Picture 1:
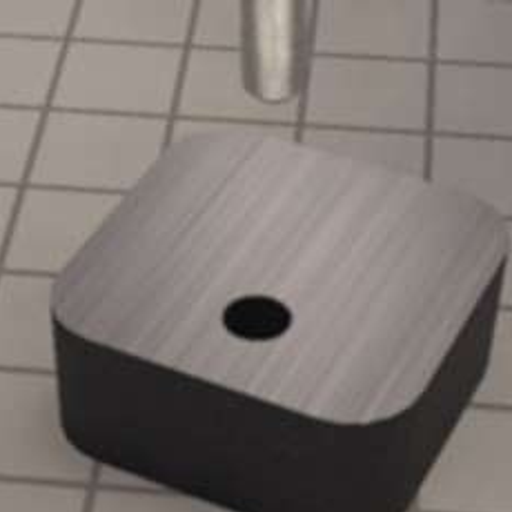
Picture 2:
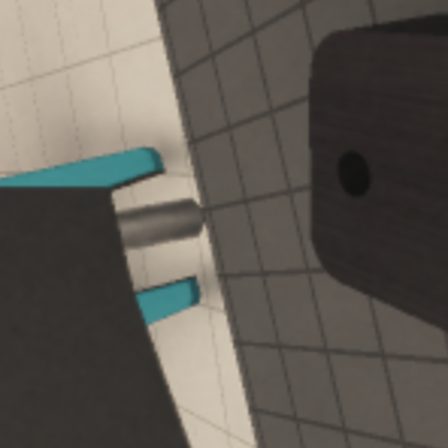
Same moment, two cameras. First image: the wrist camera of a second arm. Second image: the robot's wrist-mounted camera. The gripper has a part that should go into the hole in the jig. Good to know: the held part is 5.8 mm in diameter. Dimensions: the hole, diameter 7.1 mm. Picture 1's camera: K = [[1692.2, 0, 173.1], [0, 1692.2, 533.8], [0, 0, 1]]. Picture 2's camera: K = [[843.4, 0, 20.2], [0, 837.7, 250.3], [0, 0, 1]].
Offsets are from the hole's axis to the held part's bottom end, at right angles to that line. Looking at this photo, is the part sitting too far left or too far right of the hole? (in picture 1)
It's sitting too far right.
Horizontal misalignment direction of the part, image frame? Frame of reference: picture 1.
right
